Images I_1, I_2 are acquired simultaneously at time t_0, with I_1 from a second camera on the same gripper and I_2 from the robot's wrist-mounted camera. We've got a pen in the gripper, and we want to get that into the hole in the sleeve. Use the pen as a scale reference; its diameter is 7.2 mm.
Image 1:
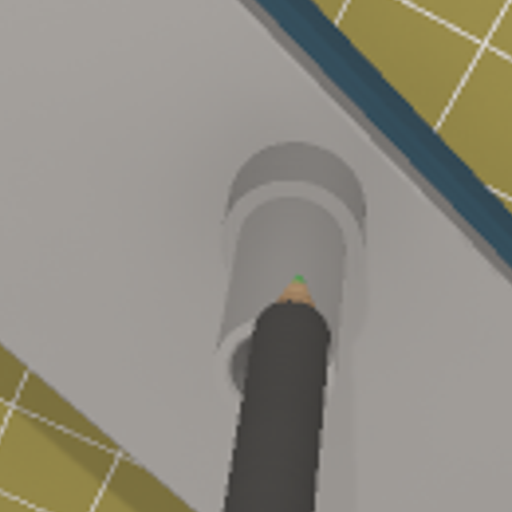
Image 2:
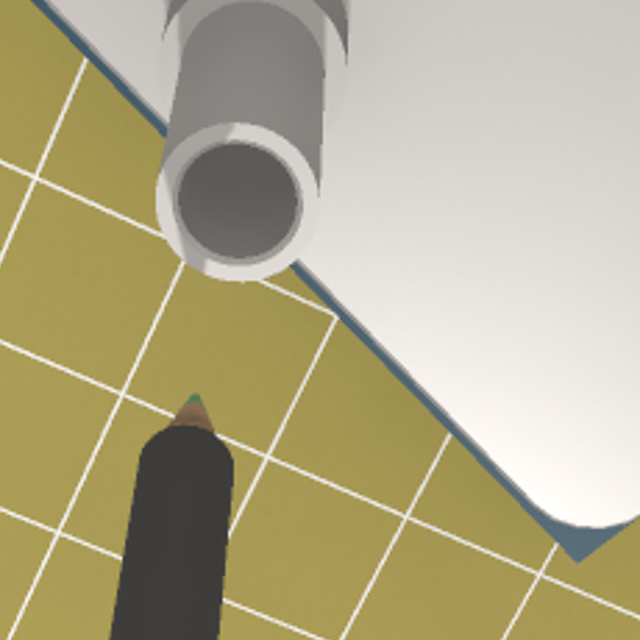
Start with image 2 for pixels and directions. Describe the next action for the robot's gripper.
Shift the pen 1.4 mm to the right and 14.0 mm nearer to the camera. Then slide it straight in.

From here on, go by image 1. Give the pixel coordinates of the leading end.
(299, 277)

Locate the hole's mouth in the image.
(274, 373)

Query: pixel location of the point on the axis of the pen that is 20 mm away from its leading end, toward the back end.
(286, 376)

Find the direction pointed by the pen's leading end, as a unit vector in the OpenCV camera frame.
[0.00, -0.59, 0.81]

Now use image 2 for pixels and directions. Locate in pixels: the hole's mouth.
(237, 203)

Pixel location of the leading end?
(195, 397)

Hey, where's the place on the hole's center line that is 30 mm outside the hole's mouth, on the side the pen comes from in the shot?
(218, 369)

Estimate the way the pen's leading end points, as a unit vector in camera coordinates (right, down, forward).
[0.00, -0.59, 0.81]

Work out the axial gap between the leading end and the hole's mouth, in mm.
5.7

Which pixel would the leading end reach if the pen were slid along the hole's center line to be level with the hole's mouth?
(199, 366)

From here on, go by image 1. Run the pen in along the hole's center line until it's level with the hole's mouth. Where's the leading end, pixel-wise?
(302, 252)

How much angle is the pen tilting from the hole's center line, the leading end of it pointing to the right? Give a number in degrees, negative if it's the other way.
0

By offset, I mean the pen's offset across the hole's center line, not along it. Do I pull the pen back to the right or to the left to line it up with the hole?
left
